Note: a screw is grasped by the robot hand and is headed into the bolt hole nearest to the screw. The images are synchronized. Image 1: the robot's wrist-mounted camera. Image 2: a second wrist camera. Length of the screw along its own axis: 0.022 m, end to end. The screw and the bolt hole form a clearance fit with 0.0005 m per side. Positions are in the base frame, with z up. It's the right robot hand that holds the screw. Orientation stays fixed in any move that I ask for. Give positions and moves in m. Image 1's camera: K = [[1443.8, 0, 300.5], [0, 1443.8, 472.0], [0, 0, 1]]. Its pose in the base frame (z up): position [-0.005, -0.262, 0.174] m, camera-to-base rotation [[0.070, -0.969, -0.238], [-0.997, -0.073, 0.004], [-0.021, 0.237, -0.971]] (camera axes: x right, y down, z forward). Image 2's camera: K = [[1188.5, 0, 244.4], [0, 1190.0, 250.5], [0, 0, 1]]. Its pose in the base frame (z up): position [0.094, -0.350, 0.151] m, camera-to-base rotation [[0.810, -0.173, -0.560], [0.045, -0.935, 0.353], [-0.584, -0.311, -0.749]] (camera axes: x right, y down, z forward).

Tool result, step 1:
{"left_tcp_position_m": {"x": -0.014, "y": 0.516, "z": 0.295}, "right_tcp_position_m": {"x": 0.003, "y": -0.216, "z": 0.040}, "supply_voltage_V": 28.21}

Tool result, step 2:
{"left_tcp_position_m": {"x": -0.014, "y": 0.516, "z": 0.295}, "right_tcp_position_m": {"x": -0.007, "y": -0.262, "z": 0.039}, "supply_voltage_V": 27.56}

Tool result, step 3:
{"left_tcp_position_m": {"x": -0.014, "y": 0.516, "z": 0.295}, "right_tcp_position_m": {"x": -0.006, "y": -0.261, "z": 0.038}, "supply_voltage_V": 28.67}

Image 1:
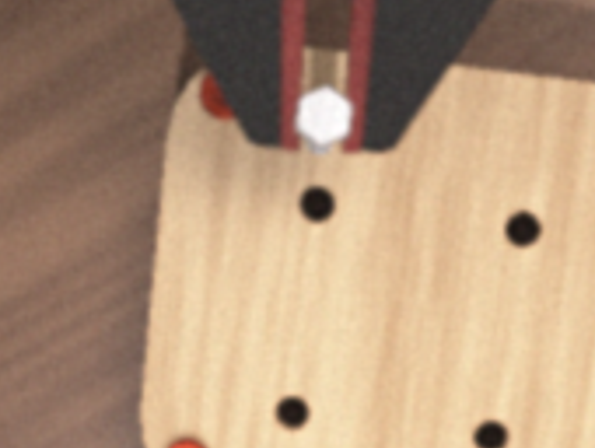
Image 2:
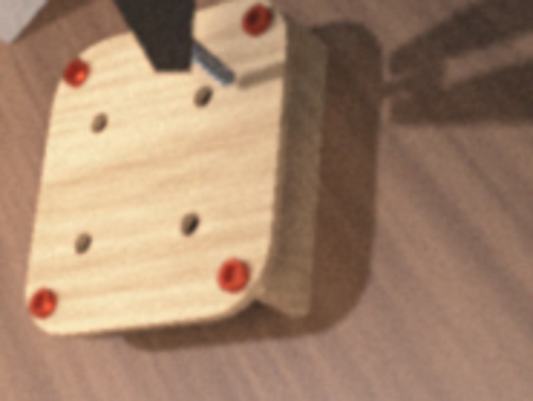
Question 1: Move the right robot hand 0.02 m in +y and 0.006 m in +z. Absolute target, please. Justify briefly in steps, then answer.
Now at {"x": -0.006, "y": -0.261, "z": 0.038}
Move by {"x": 0.000, "y": 0.020, "z": 0.006}
x: -0.006 + 0.000 = -0.006
y: -0.261 + 0.020 = -0.241
z: 0.038 + 0.006 = 0.044
So: {"x": -0.006, "y": -0.241, "z": 0.044}
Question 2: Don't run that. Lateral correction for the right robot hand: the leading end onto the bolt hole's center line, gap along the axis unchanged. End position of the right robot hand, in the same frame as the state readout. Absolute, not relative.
{"x": -0.013, "y": -0.261, "z": 0.038}
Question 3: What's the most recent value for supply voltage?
28.67 V
